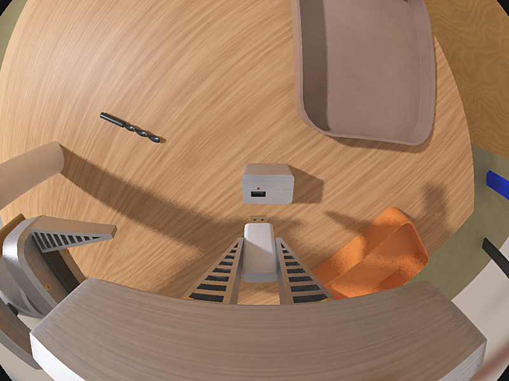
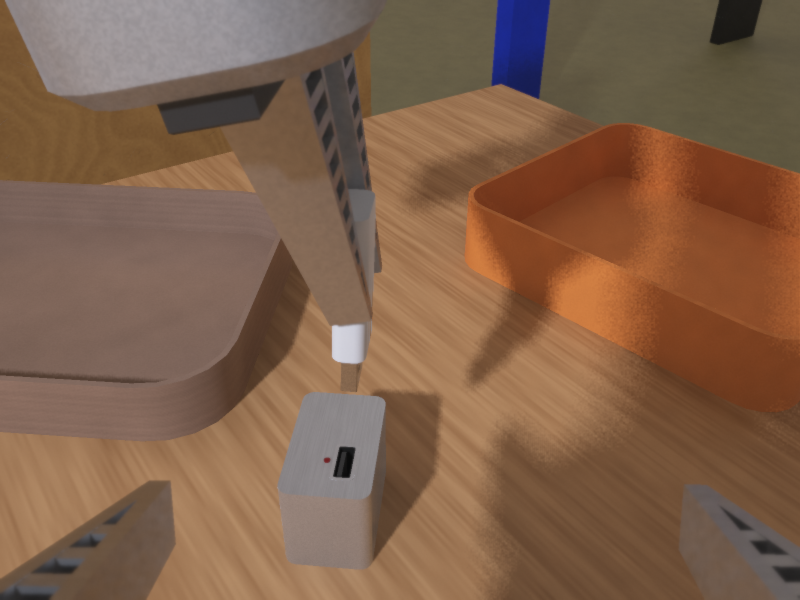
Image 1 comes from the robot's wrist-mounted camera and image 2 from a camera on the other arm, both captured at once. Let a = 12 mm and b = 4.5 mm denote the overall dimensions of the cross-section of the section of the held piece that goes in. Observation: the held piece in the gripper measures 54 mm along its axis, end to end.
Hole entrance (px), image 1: (258, 194)
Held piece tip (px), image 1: (258, 217)
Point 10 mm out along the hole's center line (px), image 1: (258, 199)
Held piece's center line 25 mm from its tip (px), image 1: (259, 240)
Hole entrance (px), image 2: (344, 461)
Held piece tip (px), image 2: (351, 378)
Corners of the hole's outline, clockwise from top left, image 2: (339, 446), (356, 447), (349, 478), (332, 477)
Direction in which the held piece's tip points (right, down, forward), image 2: [-0.05, 0.84, 0.54]
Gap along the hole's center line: 32.8 mm
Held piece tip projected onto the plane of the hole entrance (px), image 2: (354, 461)
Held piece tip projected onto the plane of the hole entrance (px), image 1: (258, 197)
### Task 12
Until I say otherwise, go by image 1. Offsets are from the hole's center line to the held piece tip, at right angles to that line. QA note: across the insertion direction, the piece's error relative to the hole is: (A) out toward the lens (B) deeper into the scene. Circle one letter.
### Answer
B
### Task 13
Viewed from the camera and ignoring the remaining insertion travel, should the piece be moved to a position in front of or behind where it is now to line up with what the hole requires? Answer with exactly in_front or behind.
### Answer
in_front
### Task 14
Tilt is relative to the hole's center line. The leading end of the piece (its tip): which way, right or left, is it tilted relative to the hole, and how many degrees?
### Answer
Left, 2°
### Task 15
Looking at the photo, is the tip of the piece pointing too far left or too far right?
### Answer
It's pointing too far left.
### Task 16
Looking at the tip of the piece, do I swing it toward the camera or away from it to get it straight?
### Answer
Away
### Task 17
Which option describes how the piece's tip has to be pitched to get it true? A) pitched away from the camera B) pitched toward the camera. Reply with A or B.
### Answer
A
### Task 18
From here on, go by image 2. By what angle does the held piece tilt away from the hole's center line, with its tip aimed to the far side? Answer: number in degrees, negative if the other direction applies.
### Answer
-1
